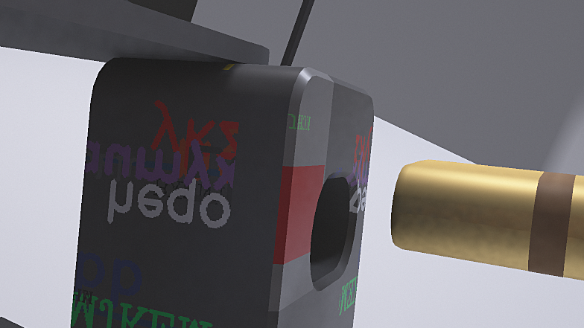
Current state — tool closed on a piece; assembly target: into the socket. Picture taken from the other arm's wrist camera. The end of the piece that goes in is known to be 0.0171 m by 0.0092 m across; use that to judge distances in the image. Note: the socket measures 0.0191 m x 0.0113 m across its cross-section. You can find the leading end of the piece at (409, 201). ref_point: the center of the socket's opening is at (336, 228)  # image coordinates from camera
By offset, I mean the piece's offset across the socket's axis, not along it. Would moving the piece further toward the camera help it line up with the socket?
Yes
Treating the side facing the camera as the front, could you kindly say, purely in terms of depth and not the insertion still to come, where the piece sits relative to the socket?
Behind it
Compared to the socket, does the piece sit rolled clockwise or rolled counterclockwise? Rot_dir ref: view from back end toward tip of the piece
counterclockwise
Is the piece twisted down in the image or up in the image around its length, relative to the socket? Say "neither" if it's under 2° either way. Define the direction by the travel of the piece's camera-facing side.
down
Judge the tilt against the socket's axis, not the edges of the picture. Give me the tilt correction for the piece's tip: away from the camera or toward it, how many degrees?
Toward the camera, 4°
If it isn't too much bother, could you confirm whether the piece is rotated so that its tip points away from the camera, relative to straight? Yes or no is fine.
Yes
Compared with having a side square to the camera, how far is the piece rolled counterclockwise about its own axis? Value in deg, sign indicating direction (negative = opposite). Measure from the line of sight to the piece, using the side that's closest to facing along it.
8
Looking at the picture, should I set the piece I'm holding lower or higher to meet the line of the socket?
lower
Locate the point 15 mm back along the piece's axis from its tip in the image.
(559, 221)
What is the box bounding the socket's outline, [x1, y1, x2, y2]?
[312, 177, 356, 283]
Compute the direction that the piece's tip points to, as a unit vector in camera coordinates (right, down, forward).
[-0.87, -0.10, 0.49]
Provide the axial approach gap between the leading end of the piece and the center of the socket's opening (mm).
7 mm
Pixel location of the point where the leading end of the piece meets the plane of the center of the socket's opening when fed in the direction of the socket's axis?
(345, 193)
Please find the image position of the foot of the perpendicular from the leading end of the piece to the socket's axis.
(402, 238)
